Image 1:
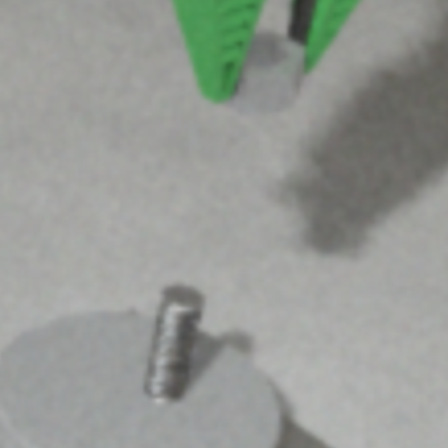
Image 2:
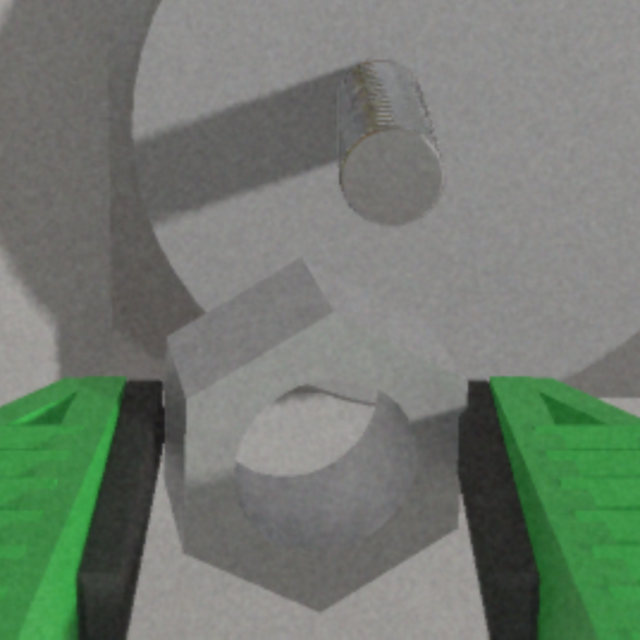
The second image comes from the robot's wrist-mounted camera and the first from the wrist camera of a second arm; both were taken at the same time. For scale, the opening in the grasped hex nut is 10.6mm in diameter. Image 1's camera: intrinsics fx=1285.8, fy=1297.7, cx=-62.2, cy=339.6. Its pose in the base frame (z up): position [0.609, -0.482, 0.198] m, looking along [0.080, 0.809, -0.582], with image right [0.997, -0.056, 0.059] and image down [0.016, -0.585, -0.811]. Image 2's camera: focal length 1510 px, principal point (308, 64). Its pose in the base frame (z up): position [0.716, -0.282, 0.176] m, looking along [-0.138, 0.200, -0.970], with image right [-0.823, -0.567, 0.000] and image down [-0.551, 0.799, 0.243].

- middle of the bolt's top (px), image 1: (183, 296)
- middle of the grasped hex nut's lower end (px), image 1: (257, 91)
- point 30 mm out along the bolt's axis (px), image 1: (208, 173)
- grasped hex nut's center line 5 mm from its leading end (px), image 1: (258, 70)
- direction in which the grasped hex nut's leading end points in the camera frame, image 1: [0.12, 0.72, 0.68]
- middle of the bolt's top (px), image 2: (392, 178)
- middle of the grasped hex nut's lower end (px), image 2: (294, 397)
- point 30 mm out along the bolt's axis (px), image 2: (414, 309)
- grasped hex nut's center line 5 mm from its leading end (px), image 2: (312, 436)
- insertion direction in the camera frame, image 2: [0.00, -0.24, 0.97]
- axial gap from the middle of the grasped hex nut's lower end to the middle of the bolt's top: 0.047 m
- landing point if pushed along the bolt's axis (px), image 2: (298, 163)
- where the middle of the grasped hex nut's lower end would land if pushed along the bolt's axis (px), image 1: (214, 287)
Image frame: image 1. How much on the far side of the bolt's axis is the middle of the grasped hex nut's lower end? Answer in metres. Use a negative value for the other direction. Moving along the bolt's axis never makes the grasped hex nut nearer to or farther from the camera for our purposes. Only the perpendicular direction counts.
0.006
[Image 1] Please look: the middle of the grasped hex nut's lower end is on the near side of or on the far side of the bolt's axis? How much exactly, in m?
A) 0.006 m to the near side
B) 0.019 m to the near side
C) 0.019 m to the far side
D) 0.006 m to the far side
D
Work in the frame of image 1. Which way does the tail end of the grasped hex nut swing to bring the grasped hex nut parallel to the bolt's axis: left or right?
right
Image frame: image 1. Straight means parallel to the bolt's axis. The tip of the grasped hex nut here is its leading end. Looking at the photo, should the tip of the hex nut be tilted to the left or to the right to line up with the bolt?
To the left.
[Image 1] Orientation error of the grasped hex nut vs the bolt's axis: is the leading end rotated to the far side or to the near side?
far side
